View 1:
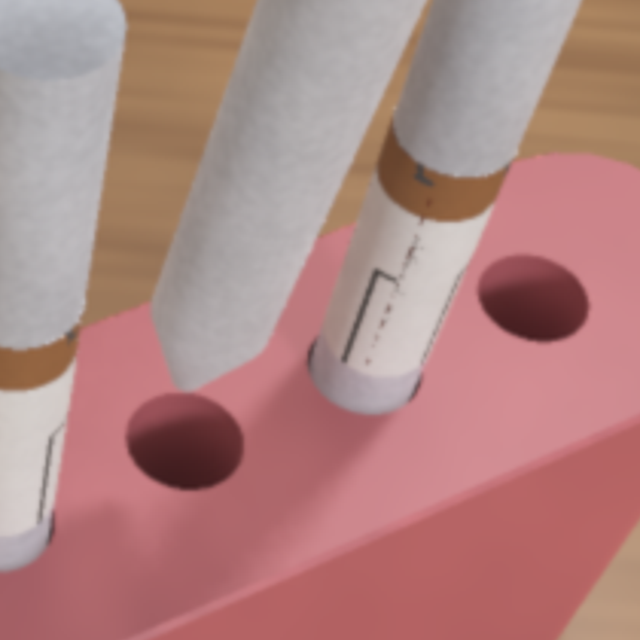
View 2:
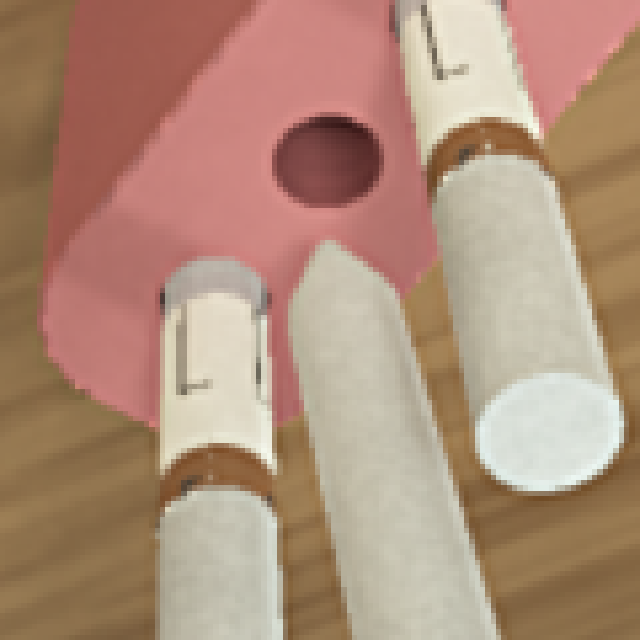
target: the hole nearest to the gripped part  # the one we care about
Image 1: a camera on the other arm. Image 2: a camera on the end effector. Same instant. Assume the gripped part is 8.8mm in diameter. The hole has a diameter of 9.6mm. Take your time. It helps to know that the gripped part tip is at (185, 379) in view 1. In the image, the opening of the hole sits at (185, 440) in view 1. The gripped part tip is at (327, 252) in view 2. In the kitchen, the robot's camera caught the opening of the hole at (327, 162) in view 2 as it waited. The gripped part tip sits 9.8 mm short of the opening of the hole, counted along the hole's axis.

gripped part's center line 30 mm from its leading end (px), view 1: (300, 96)
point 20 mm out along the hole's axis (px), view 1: (227, 277)
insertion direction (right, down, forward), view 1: [-0.05, 0.49, 0.87]
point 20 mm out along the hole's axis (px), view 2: (344, 313)
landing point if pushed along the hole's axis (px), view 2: (319, 181)
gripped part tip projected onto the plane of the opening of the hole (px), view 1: (167, 454)
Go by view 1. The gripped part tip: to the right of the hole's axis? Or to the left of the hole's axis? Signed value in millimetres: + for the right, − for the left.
-1
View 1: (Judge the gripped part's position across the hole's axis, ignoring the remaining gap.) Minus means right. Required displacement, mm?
-1 mm
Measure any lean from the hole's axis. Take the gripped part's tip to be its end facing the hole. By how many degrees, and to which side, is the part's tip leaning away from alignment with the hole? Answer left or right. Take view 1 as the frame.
5 degrees, left
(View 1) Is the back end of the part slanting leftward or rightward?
It slants rightward.
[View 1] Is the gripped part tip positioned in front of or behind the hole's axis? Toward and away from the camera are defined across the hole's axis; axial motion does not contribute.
in front
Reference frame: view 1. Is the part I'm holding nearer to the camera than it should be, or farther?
It's nearer than it should be.
